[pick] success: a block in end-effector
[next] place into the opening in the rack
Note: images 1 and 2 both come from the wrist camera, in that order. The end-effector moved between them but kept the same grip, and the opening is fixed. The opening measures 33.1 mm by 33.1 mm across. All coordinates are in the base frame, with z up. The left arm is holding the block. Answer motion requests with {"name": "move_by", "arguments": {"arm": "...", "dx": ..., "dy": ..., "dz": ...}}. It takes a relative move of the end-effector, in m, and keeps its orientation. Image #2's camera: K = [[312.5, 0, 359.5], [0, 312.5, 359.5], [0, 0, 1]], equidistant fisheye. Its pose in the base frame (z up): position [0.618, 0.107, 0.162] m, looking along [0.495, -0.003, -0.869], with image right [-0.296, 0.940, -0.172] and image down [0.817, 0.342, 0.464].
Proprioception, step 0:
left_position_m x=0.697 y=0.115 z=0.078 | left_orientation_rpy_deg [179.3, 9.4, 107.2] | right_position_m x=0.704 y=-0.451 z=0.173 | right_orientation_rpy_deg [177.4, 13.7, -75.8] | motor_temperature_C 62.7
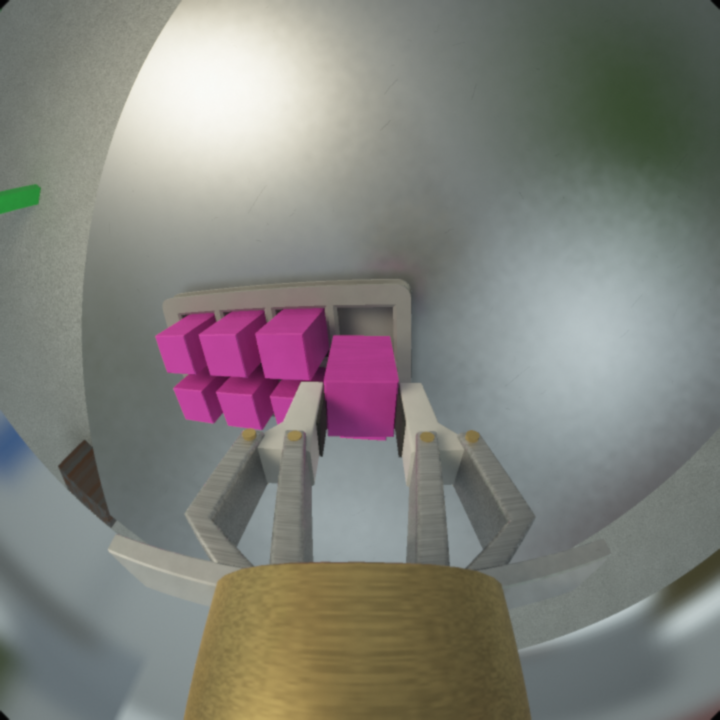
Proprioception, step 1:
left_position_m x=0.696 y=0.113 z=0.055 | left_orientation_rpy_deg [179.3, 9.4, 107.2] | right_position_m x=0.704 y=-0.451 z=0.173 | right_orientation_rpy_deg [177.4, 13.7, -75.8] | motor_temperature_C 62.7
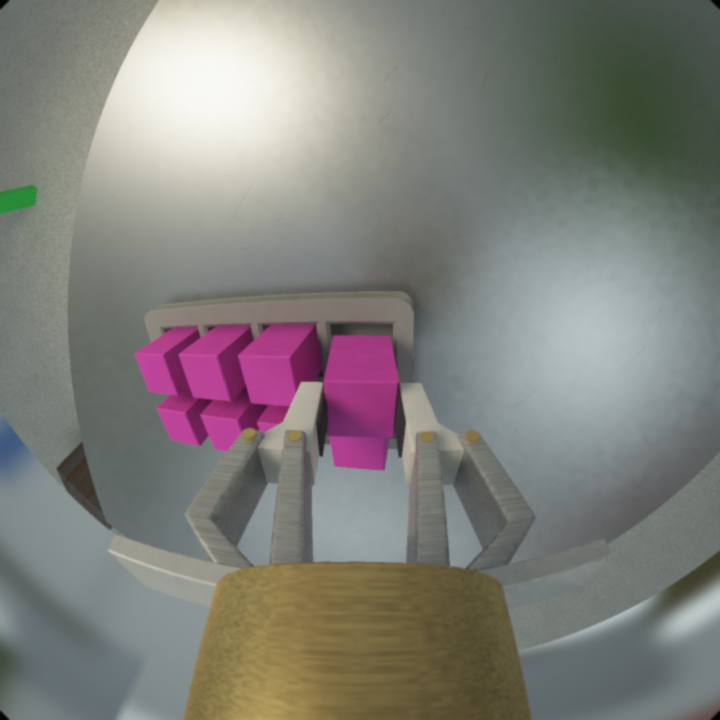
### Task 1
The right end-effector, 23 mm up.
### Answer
{"name": "move_by", "arguments": {"arm": "right", "dx": 0.000, "dy": 0.000, "dz": 0.023}}
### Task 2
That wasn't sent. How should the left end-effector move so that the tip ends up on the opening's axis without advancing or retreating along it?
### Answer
{"name": "move_by", "arguments": {"arm": "left", "dx": -0.001, "dy": -0.001, "dz": 0.000}}
